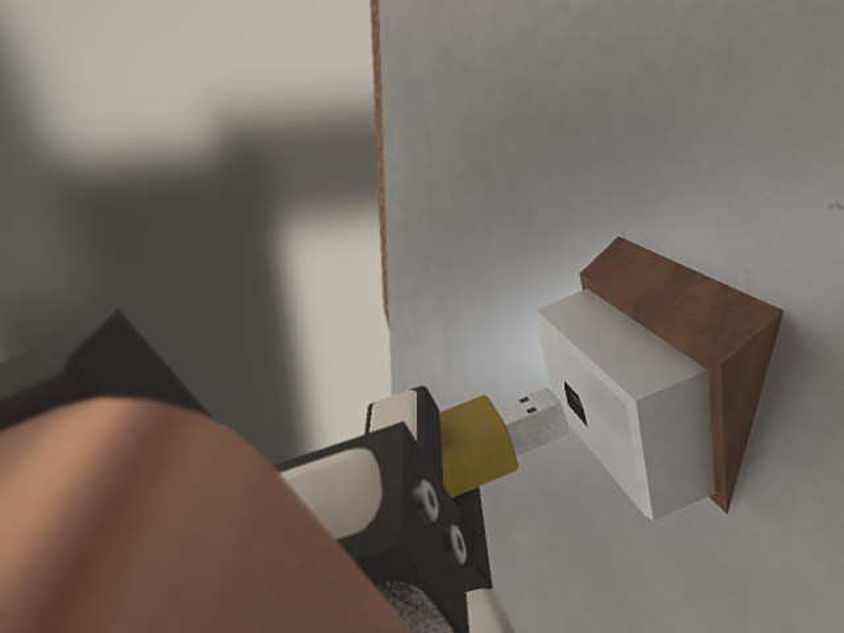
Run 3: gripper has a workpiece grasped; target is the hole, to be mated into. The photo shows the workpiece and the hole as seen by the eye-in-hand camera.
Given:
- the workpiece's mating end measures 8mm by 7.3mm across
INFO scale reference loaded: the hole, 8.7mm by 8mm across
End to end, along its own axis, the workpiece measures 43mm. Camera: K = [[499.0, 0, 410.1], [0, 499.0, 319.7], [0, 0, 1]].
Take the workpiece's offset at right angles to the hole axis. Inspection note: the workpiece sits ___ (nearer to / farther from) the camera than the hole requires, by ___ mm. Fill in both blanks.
Nearer to, 8.5 mm
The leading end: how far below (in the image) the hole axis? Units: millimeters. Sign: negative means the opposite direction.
-0.3
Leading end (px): [557, 408]
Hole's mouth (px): [574, 402]
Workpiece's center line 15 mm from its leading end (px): [488, 436]
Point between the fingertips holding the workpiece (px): [425, 444]
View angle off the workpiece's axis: 75.6°
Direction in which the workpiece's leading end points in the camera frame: [0.93, -0.36, 0.05]
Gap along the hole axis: 6.0 mm
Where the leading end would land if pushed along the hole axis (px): [584, 396]
